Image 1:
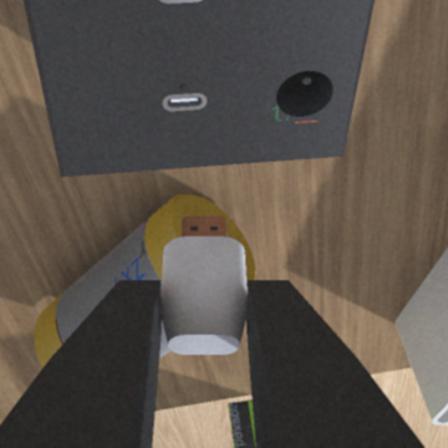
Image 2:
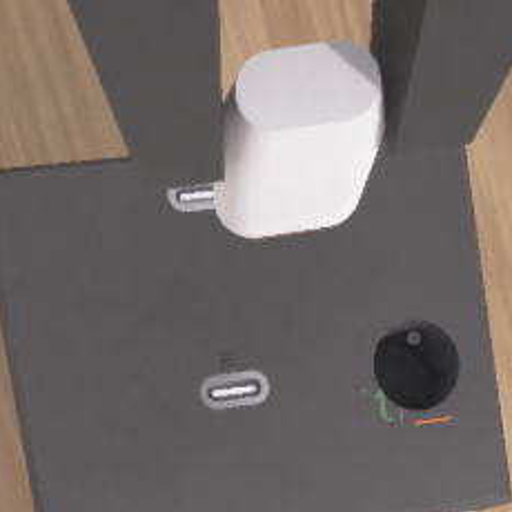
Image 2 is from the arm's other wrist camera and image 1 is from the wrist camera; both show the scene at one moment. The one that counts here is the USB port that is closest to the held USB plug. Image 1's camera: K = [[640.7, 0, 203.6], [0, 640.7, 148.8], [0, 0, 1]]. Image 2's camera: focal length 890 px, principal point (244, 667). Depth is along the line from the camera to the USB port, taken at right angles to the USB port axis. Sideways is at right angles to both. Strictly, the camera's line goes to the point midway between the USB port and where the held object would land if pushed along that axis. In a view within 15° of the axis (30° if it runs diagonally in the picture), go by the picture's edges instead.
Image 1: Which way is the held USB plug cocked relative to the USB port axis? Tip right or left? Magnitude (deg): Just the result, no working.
Right, 6.0°

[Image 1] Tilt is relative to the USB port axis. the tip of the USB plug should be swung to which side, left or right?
left

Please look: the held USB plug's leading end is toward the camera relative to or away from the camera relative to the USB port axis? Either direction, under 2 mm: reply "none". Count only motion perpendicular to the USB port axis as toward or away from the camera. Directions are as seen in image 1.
Toward

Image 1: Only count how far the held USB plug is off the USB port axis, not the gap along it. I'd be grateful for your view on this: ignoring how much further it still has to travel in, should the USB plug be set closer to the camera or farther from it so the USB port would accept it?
farther
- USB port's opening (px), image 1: (184, 102)
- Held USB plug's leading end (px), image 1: (204, 219)
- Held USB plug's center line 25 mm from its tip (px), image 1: (204, 339)
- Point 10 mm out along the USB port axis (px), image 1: (188, 128)
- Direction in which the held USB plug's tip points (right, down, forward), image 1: [0.00, -0.68, 0.74]
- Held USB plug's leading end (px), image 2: (280, 223)
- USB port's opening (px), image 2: (234, 389)
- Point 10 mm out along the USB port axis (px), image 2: (244, 373)
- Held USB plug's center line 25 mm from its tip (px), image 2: (306, 92)
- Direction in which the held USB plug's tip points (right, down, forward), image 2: [-0.04, -0.09, 1.00]
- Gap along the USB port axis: 44.2 mm
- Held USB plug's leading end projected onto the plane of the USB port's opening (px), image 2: (228, 344)
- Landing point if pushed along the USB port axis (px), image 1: (184, 79)

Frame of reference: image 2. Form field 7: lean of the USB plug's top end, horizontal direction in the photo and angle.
Left, 4.8°

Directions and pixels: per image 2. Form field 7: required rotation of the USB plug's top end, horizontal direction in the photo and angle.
Right, 4.8°
